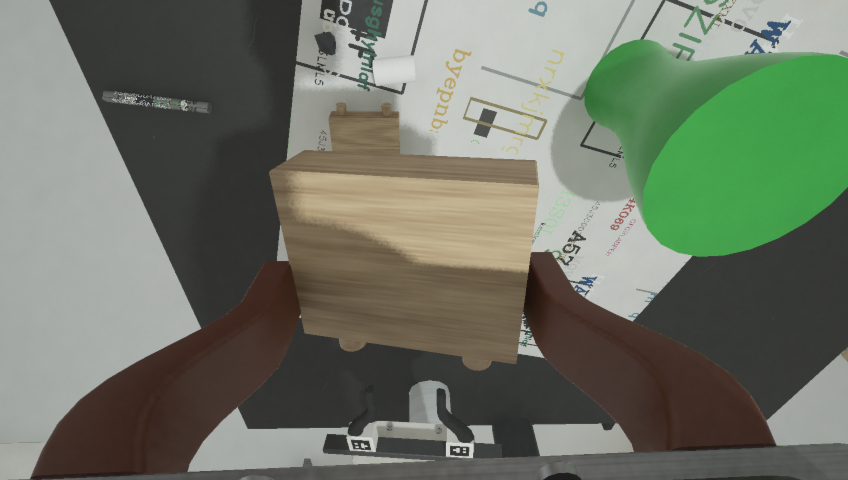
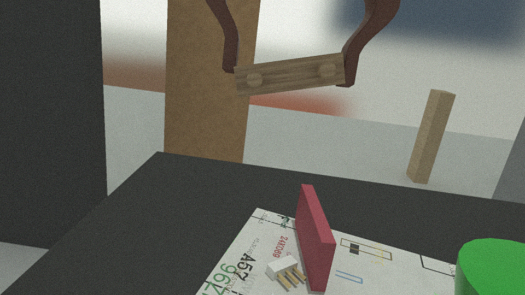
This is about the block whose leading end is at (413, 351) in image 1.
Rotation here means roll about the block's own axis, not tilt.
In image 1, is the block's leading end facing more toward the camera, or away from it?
Away
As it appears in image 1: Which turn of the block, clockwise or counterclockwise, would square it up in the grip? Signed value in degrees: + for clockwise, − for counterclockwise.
-14
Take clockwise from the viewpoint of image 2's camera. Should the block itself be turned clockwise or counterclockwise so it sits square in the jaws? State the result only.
Clockwise
